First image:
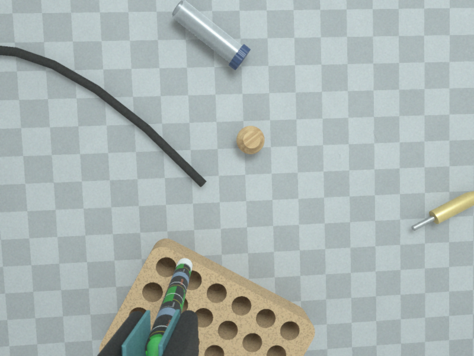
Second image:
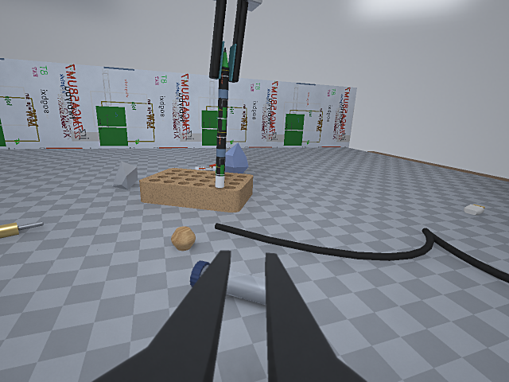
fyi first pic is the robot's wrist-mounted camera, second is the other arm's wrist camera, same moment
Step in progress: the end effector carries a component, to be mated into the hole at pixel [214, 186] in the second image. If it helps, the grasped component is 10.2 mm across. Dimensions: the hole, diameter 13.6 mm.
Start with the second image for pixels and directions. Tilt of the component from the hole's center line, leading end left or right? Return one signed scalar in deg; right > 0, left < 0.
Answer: -2
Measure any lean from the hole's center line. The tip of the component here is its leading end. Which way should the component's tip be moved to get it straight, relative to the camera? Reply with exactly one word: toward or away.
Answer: toward
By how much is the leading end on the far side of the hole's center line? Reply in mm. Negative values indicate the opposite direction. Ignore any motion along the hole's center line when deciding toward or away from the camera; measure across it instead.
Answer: -9.6
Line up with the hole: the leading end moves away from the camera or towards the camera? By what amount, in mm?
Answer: away, 9.6 mm
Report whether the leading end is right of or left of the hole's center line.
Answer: right
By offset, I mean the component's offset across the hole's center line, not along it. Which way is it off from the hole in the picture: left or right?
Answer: Right
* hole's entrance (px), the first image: (191, 280)
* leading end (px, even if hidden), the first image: (184, 265)
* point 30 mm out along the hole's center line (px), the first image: (190, 296)
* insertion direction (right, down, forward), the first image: [-0.08, -0.07, 0.99]
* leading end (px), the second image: (219, 187)
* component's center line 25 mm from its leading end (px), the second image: (220, 165)
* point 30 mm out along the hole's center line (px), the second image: (214, 160)
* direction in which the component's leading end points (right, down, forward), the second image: [-0.08, 0.95, 0.31]
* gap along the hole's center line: 1.3 mm
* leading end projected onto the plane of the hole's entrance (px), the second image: (219, 188)
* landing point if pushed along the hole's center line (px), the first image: (184, 264)
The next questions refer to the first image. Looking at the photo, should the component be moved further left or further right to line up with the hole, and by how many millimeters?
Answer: Further right, 5.9 mm
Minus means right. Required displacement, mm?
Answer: -5.9 mm
